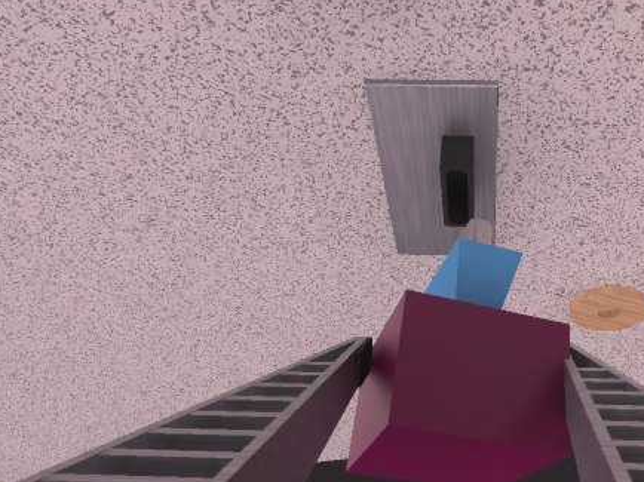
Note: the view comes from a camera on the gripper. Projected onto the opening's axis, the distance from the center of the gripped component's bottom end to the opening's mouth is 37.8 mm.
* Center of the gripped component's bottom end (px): (466, 244)
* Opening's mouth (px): (457, 198)
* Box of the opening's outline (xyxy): [445, 170, 468, 223]
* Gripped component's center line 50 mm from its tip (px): (450, 421)
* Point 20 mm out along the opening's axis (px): (455, 246)
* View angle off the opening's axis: 52°
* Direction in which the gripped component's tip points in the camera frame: [0.07, -0.86, 0.51]
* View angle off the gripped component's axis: 59°
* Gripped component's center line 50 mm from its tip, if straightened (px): (458, 418)
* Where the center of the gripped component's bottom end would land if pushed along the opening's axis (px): (470, 143)
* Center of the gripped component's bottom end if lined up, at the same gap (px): (452, 293)
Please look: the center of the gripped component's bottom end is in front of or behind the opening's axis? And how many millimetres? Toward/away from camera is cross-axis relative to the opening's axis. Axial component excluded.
In front, 28 mm
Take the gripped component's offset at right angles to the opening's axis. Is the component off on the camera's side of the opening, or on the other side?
the camera's side
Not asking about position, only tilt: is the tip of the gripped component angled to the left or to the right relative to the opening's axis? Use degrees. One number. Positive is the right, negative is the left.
2
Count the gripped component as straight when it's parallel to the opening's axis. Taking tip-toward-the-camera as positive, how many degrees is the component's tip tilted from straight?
3 degrees
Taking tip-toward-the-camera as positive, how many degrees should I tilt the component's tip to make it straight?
-3 degrees
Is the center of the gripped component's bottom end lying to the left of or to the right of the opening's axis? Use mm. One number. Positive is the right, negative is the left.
3
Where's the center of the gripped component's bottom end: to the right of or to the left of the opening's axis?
Right
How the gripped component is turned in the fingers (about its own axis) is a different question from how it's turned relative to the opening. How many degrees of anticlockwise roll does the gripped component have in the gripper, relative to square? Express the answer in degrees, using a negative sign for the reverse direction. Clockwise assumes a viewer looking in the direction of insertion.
-20
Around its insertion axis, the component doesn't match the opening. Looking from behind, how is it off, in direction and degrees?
Clockwise by 20°
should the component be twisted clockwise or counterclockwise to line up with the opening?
counterclockwise
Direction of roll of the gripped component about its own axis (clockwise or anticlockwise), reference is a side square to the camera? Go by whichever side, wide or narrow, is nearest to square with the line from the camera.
Clockwise
